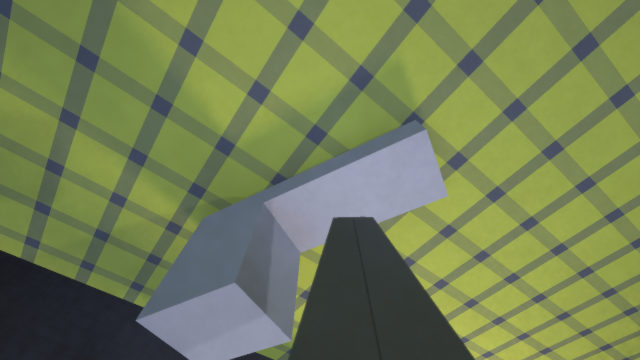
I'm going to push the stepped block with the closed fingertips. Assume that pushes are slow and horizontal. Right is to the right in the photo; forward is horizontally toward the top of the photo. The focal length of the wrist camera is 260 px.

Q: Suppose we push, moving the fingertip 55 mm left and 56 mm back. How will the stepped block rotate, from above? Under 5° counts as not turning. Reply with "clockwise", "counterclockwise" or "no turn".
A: no turn
